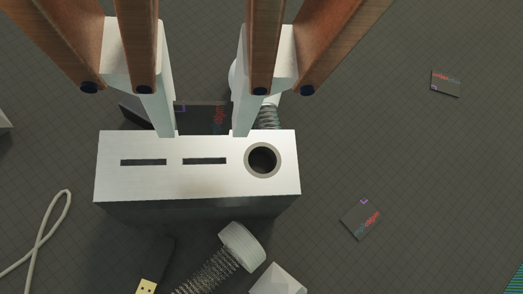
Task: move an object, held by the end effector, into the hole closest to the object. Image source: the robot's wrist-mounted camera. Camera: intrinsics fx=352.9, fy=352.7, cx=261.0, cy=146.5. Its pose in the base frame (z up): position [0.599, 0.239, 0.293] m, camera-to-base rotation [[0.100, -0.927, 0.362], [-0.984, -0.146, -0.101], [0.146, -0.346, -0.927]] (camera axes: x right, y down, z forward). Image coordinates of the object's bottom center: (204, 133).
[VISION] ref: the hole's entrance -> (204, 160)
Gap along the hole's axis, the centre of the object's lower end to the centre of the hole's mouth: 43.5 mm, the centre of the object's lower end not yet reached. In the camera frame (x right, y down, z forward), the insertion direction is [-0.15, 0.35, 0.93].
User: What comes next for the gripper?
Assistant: It's lined up and straight, so guide it straight in.
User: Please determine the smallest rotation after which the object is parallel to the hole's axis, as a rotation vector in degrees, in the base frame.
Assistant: [0, 0, 0]
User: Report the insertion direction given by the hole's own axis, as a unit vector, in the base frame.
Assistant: [0.00, 0.00, -1.00]
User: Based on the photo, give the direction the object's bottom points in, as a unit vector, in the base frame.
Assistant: [0.00, 0.00, -1.00]
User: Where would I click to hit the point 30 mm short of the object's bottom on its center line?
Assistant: (203, 105)
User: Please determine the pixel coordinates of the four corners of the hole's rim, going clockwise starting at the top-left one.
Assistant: (182, 158), (226, 157), (226, 163), (182, 164)
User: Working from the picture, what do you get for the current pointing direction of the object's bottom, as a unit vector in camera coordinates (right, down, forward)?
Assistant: [-0.15, 0.35, 0.93]
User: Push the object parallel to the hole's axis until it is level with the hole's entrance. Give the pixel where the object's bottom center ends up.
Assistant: (204, 161)
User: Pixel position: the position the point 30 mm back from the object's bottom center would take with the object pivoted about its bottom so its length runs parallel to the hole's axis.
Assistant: (203, 105)
